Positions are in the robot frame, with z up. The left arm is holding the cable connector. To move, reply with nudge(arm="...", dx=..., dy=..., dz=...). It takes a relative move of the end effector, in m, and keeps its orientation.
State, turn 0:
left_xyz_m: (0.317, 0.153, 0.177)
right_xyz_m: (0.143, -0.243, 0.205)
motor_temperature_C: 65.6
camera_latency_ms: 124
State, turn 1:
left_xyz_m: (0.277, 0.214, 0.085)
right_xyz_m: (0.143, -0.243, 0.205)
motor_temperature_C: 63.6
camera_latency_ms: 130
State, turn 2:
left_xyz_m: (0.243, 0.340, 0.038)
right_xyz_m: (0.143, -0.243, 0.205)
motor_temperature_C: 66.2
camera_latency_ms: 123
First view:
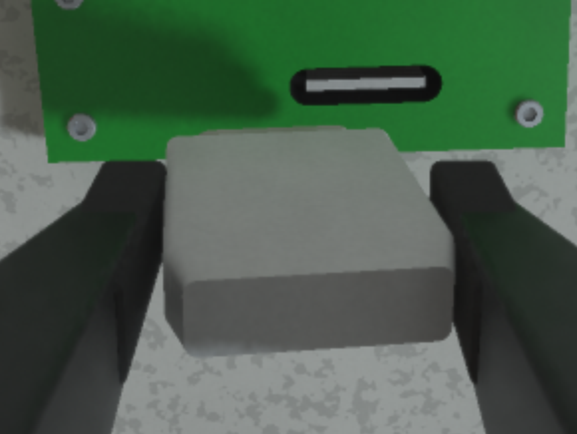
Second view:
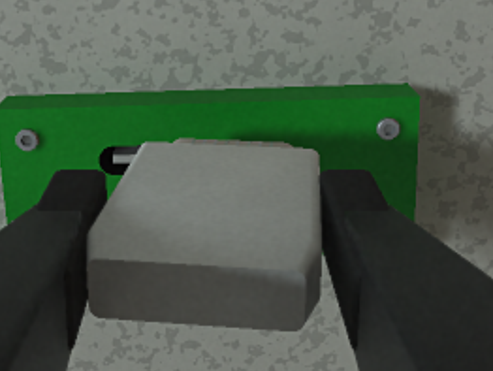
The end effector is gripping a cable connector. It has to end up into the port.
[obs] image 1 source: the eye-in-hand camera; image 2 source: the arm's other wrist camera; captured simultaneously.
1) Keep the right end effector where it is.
nudge(arm="right", dx=0.000, dy=0.000, dz=0.000)
